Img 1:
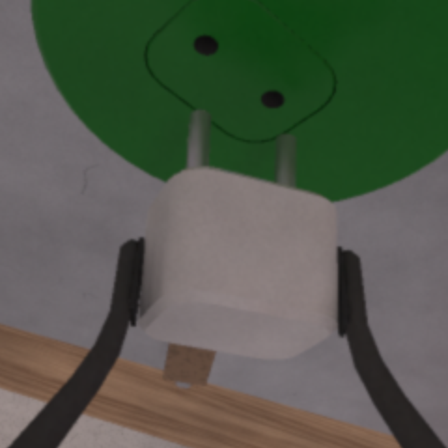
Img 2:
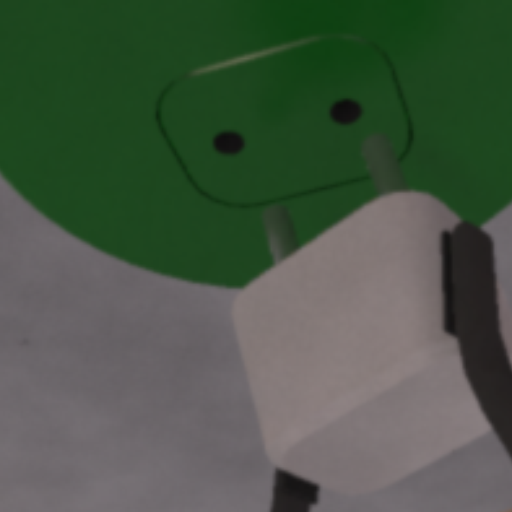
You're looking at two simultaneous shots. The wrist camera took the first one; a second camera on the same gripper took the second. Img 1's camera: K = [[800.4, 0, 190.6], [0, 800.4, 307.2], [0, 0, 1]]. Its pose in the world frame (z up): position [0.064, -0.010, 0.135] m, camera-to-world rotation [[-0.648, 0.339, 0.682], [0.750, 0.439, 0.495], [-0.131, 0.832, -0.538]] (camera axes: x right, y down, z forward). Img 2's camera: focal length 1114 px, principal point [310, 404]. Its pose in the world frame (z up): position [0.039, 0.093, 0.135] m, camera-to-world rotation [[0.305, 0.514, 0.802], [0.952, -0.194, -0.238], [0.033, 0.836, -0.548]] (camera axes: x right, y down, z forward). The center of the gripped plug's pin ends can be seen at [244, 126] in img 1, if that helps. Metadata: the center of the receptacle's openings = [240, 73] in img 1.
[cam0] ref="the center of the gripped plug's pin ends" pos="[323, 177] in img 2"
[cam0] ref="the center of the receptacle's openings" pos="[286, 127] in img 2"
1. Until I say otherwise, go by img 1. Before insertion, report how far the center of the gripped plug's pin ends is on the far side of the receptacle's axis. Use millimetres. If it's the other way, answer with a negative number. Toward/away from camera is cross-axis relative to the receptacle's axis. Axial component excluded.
4.9

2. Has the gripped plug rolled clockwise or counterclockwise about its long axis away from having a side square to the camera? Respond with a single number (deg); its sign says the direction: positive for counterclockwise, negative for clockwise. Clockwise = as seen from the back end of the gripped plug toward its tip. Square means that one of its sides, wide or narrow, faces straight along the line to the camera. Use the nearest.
-23.1

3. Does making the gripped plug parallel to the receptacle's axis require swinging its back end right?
no

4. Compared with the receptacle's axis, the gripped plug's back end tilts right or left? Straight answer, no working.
right

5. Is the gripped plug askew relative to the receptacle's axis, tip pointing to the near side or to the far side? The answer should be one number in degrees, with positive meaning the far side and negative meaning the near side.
-11.0

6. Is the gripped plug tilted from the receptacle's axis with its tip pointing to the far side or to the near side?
near side

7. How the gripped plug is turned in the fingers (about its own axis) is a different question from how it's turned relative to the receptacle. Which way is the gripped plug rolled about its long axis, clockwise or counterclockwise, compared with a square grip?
clockwise

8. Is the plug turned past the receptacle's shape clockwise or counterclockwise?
counterclockwise
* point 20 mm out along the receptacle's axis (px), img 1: [230, 143]
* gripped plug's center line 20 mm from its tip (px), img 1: [240, 213]
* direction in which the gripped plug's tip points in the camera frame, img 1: [0.06, -0.93, 0.37]
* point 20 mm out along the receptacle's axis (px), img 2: [289, 224]
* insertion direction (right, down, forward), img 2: [-0.03, -0.84, 0.55]
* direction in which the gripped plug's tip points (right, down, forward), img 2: [-0.24, -0.83, 0.50]
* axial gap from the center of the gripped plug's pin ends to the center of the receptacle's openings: 9.9 mm
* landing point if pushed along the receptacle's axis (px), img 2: [321, 131]
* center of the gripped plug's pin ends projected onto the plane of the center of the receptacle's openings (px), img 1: [248, 92]

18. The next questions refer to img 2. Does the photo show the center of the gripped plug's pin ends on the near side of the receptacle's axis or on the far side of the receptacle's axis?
far side

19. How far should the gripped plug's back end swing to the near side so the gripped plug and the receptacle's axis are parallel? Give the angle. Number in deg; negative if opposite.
2.6
